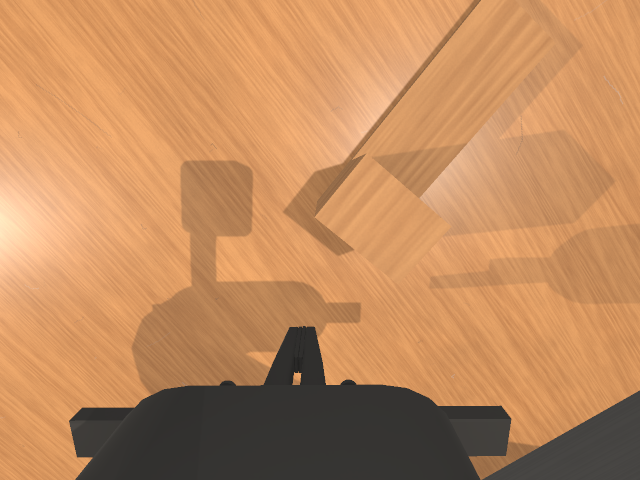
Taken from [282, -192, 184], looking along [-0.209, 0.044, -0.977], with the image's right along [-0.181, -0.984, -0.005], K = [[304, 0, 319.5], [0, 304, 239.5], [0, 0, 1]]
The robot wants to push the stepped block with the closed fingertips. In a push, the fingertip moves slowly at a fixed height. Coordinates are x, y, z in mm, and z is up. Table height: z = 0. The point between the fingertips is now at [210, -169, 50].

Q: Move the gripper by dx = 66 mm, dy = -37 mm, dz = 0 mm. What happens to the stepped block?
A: It slides, and turns clockwise by about 10° (seen from above).
